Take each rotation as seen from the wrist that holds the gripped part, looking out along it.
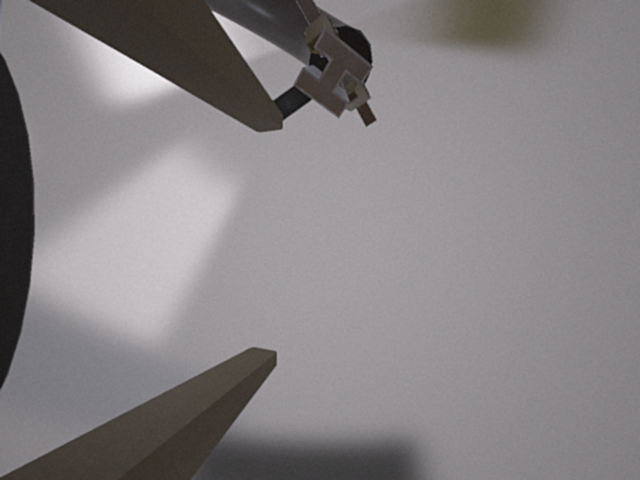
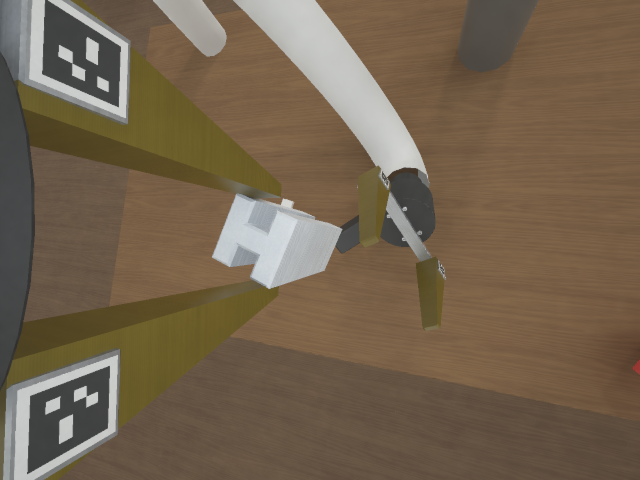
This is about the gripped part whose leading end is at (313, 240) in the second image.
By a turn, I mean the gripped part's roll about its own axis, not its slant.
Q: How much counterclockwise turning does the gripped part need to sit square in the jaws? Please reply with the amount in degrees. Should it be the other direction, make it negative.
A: +23

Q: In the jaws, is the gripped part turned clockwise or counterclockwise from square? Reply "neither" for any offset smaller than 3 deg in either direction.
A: clockwise
